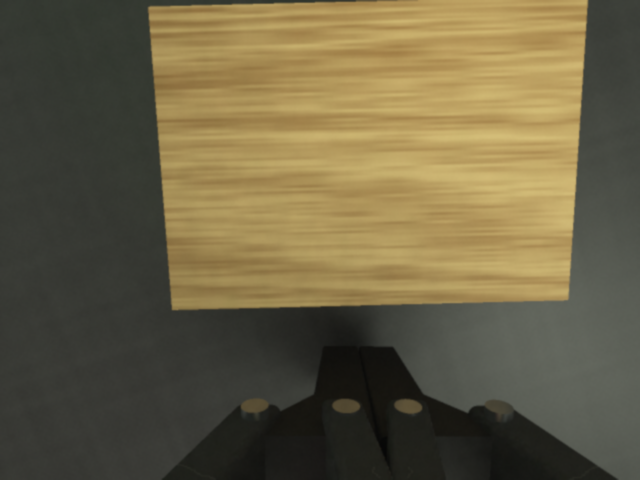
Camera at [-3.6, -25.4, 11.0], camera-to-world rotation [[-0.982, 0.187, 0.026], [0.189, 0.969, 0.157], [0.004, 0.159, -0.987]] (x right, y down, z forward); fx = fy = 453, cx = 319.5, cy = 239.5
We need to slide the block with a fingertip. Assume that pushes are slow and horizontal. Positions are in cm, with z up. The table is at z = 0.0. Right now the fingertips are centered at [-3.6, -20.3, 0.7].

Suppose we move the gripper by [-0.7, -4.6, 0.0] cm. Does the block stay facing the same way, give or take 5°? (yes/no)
yes

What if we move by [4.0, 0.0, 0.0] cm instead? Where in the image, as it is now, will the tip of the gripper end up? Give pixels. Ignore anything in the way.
[197, 405]
